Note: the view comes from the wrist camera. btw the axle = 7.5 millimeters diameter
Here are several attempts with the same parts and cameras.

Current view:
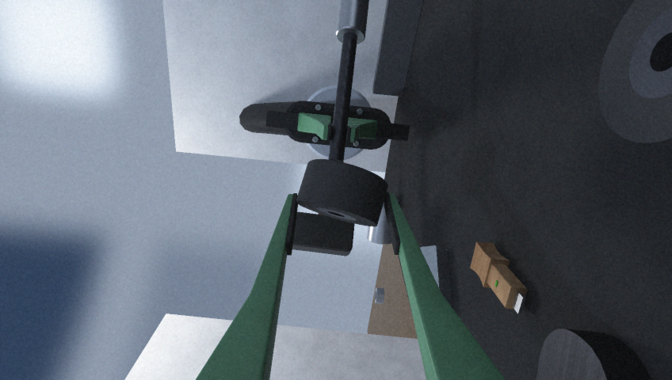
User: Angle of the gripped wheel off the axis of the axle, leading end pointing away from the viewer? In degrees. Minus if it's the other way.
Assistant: -2
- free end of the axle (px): x=335, y=161
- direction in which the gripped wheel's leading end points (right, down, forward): [0.28, -0.95, 0.15]
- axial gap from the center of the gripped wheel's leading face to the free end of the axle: 6.6 mm

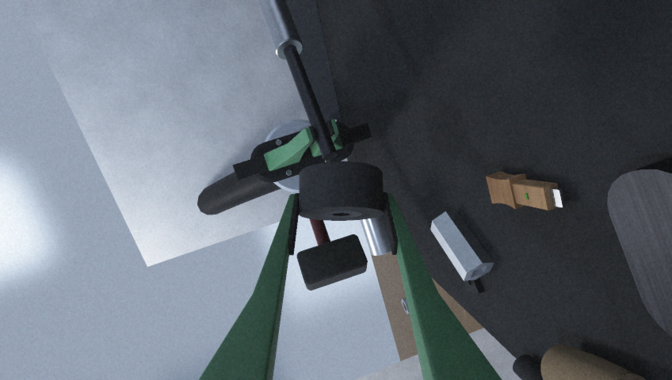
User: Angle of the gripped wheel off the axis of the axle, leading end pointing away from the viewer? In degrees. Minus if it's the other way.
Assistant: -5
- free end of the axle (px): x=330, y=156
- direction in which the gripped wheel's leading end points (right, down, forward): [0.00, -0.98, 0.21]
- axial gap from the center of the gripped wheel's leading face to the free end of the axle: 10.5 mm

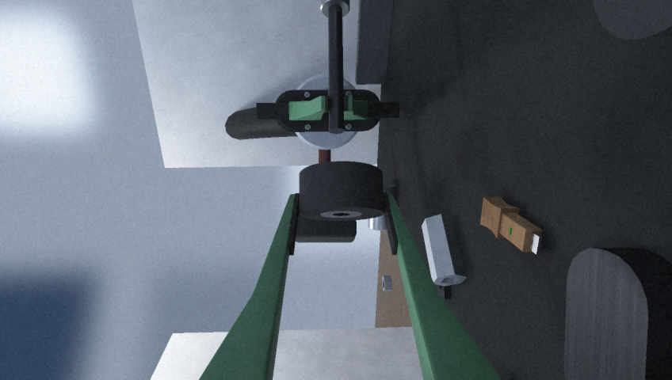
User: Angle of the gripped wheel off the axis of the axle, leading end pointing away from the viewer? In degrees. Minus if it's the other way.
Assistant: 0
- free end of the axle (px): x=336, y=131
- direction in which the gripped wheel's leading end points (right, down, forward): [0.00, -0.98, 0.21]
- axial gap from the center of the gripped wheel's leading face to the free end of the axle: 21.5 mm

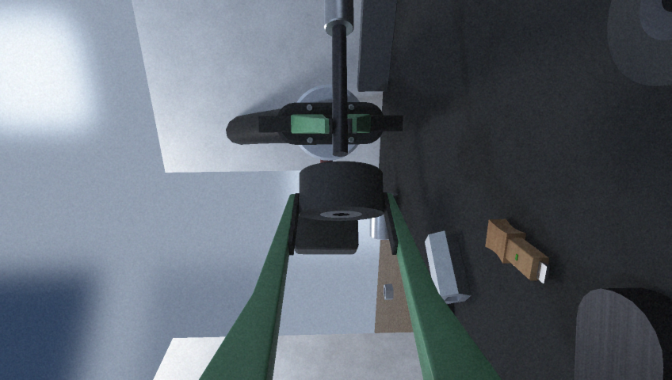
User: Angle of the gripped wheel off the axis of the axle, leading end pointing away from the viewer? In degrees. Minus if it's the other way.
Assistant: 0
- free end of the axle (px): x=340, y=154
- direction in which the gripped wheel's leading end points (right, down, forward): [0.00, -0.98, 0.21]
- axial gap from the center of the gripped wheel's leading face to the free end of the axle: 9.5 mm

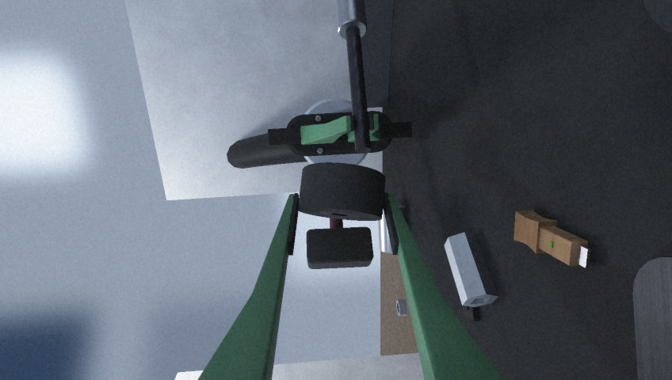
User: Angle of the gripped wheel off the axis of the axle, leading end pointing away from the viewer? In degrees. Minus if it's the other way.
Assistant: -6
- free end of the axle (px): x=363, y=150
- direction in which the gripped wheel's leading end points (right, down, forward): [0.11, -0.98, 0.16]
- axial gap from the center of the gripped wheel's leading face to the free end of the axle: 10.1 mm

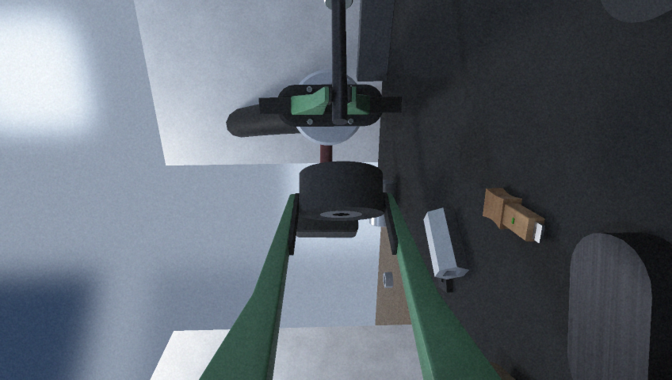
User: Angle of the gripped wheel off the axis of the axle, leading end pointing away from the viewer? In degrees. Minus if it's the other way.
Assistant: 0
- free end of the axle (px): x=340, y=122
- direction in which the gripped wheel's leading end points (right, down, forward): [0.00, -0.98, 0.21]
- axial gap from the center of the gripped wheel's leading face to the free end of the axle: 26.1 mm

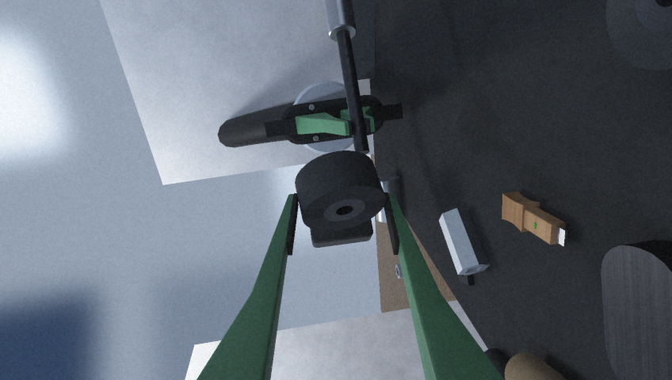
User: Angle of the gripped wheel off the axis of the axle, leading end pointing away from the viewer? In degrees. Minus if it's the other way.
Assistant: 20
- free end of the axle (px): x=362, y=152
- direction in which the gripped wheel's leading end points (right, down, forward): [-0.22, -0.83, 0.51]
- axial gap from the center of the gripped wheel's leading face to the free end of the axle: 11.9 mm

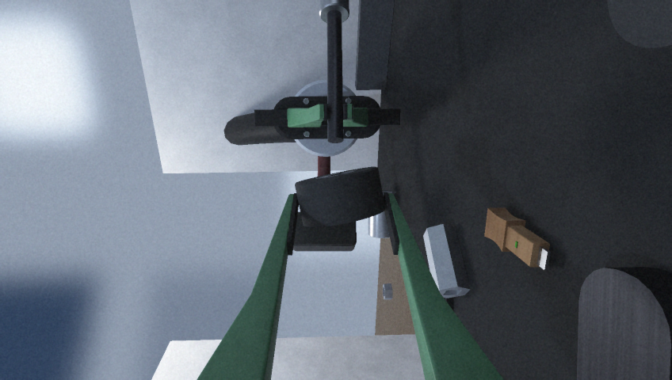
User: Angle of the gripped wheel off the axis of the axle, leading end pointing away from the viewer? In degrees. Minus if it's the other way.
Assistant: -19
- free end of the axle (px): x=335, y=140
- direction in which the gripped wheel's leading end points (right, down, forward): [-0.20, -0.98, -0.10]
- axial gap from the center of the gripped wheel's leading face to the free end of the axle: 16.3 mm
